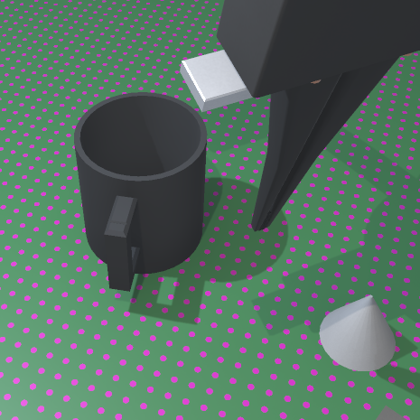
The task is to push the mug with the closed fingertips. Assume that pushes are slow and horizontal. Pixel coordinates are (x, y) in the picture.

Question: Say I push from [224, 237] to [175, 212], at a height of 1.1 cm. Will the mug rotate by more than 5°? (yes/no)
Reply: yes
